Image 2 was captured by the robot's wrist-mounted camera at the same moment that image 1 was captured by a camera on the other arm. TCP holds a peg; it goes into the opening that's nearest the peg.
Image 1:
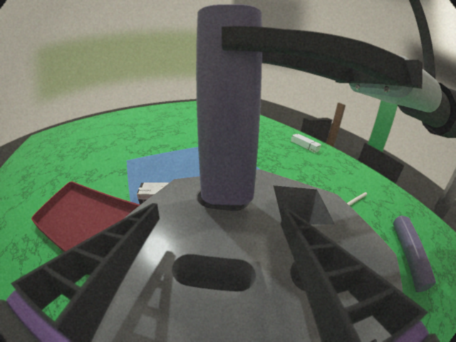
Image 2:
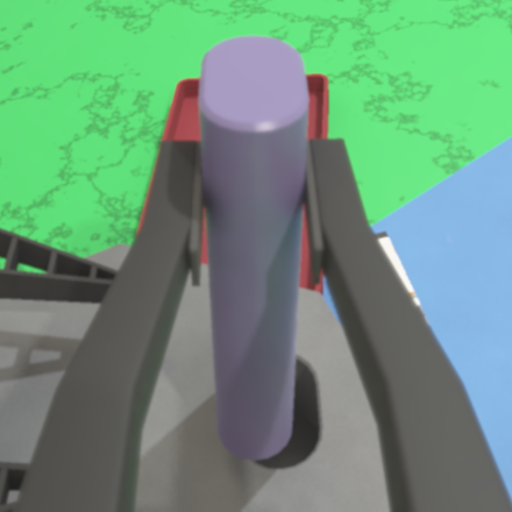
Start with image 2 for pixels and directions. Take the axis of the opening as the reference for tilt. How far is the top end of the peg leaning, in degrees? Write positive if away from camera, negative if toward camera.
+4°
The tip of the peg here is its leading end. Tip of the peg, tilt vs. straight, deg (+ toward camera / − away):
4°
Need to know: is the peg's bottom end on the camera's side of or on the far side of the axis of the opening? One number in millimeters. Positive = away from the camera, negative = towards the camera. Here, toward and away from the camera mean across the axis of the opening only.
-2.3
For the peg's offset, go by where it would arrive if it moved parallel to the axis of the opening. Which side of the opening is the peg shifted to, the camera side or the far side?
The camera side, 2.3 mm.
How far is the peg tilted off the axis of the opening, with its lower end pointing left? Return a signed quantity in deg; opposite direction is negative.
7
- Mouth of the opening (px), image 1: (222, 197)
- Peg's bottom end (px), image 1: (227, 196)
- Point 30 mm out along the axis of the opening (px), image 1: (225, 165)
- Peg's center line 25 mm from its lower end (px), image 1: (227, 165)
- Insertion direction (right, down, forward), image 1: [-0.09, 0.84, 0.53]
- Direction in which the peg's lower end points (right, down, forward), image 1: [-0.01, 0.90, 0.43]
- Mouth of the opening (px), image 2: (278, 407)
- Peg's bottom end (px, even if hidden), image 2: (254, 406)
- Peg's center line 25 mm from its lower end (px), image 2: (254, 359)
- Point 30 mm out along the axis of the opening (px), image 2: (269, 358)
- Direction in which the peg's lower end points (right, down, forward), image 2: [0.00, 0.78, 0.62]
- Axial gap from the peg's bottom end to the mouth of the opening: 8.0 mm
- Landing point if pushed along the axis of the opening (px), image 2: (256, 418)
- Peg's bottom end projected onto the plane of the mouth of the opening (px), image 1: (226, 204)
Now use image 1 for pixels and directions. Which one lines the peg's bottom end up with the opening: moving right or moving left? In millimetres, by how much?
Left, 3.5 mm
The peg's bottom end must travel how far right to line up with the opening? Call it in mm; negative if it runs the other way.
-3.5
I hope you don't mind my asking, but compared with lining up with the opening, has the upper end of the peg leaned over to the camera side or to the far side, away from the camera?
Far side
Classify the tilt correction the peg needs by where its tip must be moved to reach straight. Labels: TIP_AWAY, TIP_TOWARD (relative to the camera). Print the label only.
TIP_AWAY
